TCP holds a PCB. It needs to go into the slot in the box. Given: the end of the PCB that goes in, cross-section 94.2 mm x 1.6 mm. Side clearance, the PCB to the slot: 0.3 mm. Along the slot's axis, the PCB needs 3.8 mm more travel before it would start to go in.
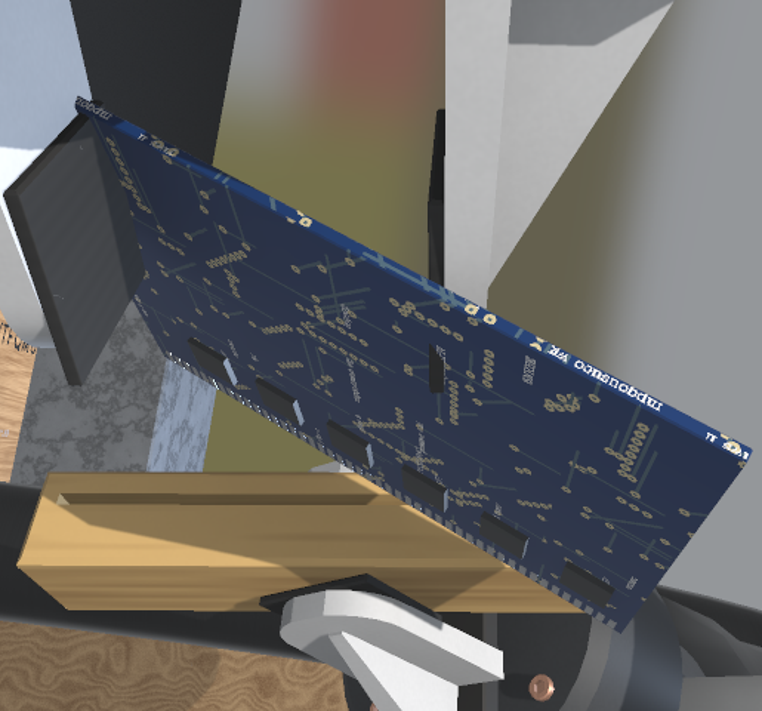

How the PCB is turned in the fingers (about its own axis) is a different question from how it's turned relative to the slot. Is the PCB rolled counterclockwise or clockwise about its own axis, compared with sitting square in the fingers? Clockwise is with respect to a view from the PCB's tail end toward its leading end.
clockwise

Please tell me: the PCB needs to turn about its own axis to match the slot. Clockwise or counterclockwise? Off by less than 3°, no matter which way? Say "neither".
counterclockwise

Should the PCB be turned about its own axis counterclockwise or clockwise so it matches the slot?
counterclockwise

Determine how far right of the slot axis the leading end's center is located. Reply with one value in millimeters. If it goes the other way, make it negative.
9

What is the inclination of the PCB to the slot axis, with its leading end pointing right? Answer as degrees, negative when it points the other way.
0

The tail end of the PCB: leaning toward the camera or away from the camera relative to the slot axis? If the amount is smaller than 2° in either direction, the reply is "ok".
toward

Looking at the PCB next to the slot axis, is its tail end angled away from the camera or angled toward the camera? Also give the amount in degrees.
toward, 6°
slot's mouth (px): (327, 499)
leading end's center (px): (377, 480)
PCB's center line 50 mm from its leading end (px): (345, 322)
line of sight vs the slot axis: 28°
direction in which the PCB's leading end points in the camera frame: [-0.02, 0.51, 0.86]
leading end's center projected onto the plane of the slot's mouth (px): (379, 491)
